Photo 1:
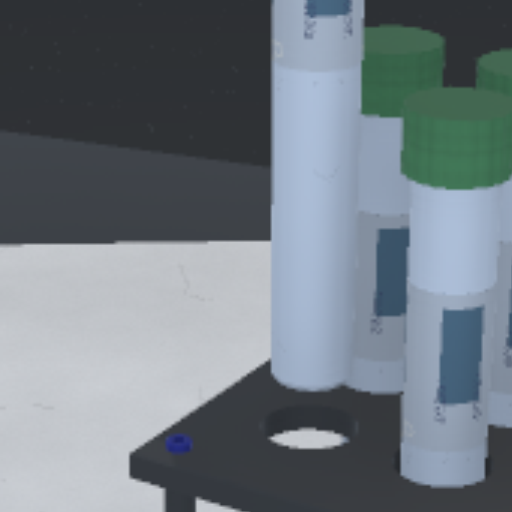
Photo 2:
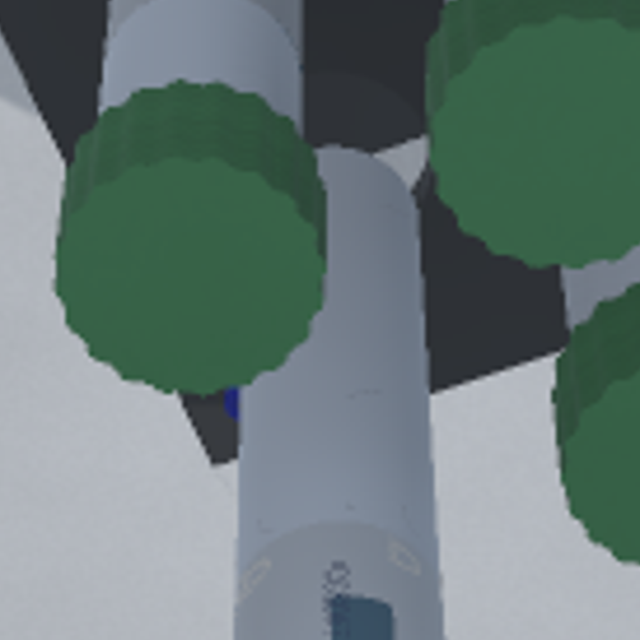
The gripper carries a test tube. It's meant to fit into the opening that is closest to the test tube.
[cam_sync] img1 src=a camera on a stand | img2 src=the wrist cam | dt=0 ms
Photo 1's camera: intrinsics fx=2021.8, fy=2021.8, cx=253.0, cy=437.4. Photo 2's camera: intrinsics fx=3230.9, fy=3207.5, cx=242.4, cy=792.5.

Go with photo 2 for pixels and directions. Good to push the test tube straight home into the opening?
Yes. It's lined up and straight, so slide it straight in.
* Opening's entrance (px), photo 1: (309, 426)
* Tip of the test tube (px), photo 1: (311, 374)
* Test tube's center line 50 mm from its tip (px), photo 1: (317, 59)
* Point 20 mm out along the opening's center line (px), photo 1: (311, 308)
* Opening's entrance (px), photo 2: (330, 164)
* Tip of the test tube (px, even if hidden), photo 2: (331, 218)
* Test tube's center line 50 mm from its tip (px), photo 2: (338, 606)
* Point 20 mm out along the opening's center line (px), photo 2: (331, 295)
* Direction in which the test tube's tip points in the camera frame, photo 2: [0.01, -0.62, 0.78]
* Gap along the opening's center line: 8.9 mm
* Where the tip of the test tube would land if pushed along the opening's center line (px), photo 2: (330, 162)
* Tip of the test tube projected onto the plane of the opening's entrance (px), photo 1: (310, 426)
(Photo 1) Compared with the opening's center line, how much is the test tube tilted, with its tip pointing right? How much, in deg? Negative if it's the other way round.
0
